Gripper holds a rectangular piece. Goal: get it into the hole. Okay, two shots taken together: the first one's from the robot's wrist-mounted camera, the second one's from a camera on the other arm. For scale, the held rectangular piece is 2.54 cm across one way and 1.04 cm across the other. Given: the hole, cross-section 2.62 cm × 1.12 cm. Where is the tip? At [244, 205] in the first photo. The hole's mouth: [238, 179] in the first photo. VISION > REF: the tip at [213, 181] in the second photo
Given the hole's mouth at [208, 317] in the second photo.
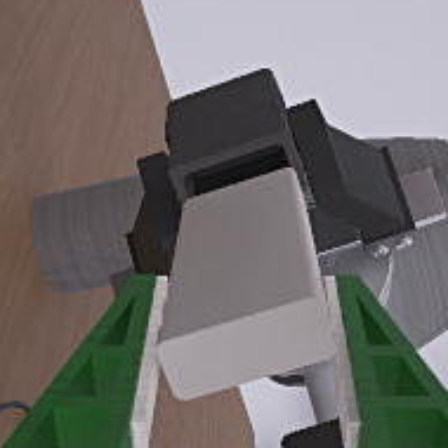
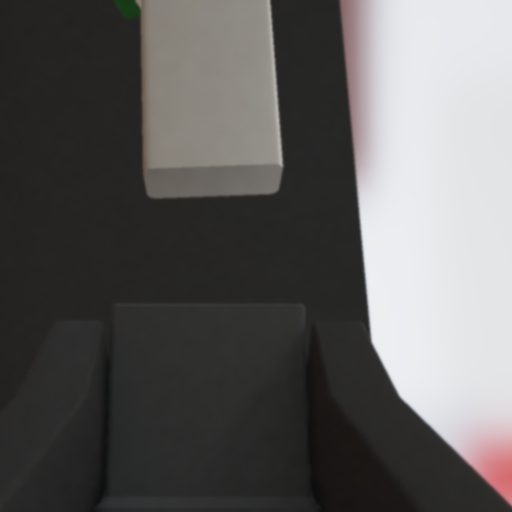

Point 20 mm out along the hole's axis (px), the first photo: [243, 208]
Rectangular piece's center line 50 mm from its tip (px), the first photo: [245, 299]
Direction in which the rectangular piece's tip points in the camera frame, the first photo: [-0.01, -0.42, 0.91]
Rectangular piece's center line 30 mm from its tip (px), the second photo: [206, 47]
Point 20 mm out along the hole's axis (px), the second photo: [208, 210]
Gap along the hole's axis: 27.3 mm
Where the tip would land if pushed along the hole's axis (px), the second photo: [213, 322]
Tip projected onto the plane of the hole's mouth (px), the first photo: [237, 166]

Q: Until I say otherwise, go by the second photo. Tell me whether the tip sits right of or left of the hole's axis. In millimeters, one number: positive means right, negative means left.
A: +0.9

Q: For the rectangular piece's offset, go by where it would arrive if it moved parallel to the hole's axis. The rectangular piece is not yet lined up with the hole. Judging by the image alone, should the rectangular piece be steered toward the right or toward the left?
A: Toward the left

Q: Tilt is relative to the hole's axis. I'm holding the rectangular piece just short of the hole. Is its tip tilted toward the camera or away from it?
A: Toward the camera.

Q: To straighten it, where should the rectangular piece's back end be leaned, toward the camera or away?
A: It should be leaned toward the camera.

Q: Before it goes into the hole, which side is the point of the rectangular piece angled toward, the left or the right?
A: It's angled toward the right.

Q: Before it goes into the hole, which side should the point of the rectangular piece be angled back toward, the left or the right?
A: It should be angled back toward the left.

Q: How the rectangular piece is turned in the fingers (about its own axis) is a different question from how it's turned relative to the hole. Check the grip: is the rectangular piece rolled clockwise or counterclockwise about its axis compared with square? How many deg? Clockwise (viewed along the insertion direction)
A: Counterclockwise, 18°

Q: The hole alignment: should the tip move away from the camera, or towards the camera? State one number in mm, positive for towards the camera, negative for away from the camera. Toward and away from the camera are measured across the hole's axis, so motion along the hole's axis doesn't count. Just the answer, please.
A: +3.2

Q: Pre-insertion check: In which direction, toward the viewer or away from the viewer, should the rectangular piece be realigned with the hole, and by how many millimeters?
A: Toward the viewer, 3.2 mm

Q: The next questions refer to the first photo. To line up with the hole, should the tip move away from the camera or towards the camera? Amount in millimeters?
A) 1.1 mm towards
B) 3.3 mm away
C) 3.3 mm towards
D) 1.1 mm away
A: B

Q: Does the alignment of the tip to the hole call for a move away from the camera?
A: Yes

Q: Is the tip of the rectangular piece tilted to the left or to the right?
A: The tip is tilted to the right.

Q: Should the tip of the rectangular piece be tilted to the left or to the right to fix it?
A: The tip should be tilted to the left.
